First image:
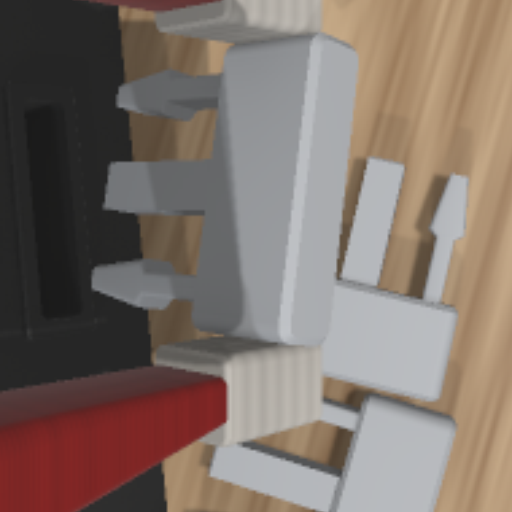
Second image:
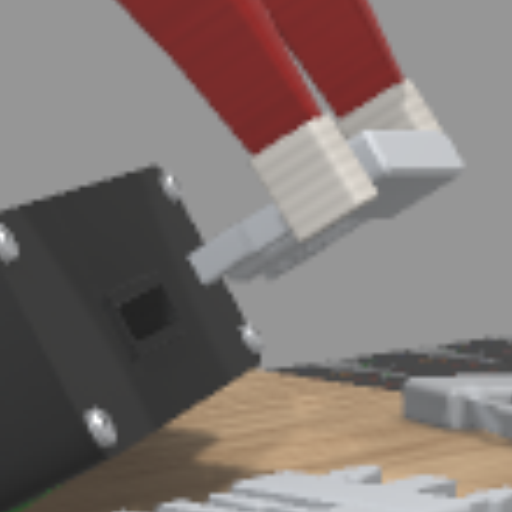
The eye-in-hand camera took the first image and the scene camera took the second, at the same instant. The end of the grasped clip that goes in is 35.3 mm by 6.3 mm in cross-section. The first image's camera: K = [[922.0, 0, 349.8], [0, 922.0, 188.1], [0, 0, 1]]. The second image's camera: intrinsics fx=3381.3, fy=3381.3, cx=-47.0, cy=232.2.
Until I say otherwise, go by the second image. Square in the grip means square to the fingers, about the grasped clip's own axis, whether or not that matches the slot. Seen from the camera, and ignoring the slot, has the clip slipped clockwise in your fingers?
Yes
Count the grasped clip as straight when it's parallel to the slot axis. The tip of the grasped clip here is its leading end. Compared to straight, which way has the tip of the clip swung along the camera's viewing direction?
Away from the camera
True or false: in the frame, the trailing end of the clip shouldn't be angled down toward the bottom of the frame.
False
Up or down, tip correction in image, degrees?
Up 4°
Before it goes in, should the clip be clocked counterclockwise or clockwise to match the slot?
counterclockwise
